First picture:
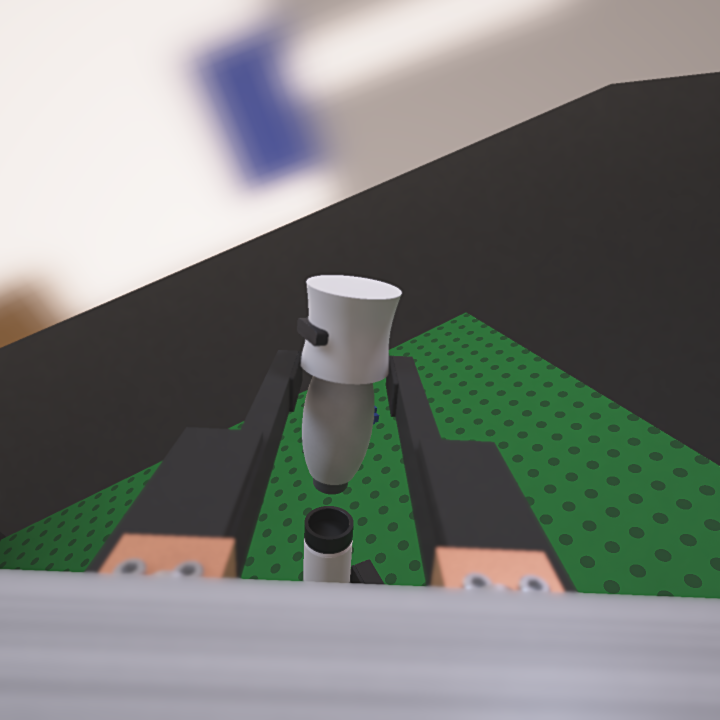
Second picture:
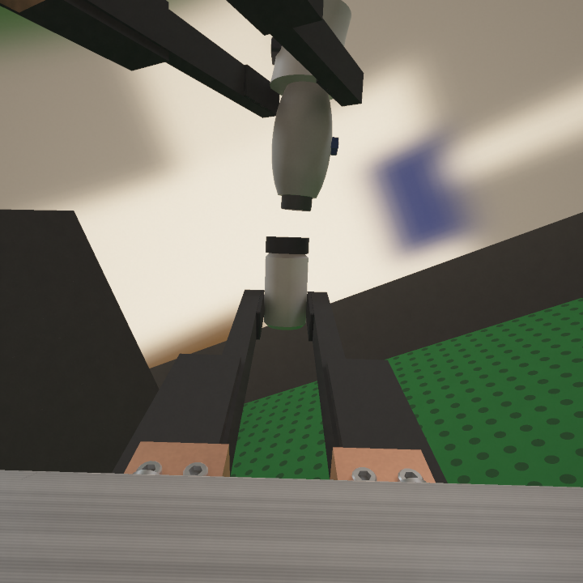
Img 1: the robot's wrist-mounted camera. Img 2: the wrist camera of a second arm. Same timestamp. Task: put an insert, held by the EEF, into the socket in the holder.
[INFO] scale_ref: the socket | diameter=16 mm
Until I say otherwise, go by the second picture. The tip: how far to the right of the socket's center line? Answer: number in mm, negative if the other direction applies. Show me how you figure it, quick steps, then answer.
Tip at (295, 210), socket at (287, 237)
Gap along the axis ≈ 12.3 mm
Pushed straight in, it lands at (294, 237)
Its miss has a component of 7.4 px to the right
Scale that way ≈ 2.2 px/mm
Offset = 7.4 / 2.2 = 3.4 mm
Answer: 3.4
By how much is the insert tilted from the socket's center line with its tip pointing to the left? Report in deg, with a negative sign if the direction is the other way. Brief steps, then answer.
Tip at (295, 210)
50 mm back along its center line: (306, 92)
If it were straight, that would be at (299, 93)
The difference has a component of 6.3 px to the right
At about 2.29 px/mm, that's 6.3 / 2.29 = 2.8 mm
Its back end leans asin(2.8 / 50) = 3° that way, so its tip points to the left
Answer: 3
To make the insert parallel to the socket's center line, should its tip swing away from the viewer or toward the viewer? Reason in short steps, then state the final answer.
Tip at (295, 210)
50 mm back along its center line: (306, 92)
If it were straight, that would be at (299, 93)
The difference has a component of 1.6 px toward the viewer
At about 0.87 px/mm, that's 1.6 / 0.87 = 1.8 mm
Its back end leans asin(1.8 / 50) = 2° that way, so its tip points away from the viewer
Answer: toward
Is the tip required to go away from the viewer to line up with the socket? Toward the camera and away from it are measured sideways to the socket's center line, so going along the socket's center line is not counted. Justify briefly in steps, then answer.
The second picture: tip at (295, 210), socket at (287, 237)
The first picture: tip at (330, 483), socket at (329, 521)
Let g be the gap along the axis, d the offset away from the second picture's camera, and s the offset to the right in the second picture
s ≈ 3.3 mm
In the second picture it looks 12.3 mm out along the axis: 1.0 g = 12.3
In the first picture it looks 14.3 mm out along the axis: 0.76 g + 0.57 d + 0.3 s = 14.3
Solving: g = 12.3 mm, d = 7.0 mm
Answer: no
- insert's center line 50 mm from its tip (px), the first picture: (344, 368)
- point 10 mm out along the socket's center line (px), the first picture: (330, 500)
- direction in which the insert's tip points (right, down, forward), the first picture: [-0.12, 0.92, 0.37]
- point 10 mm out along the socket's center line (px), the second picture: (288, 214)
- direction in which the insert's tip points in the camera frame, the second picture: [-0.09, 0.98, 0.19]
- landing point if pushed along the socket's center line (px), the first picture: (329, 508)
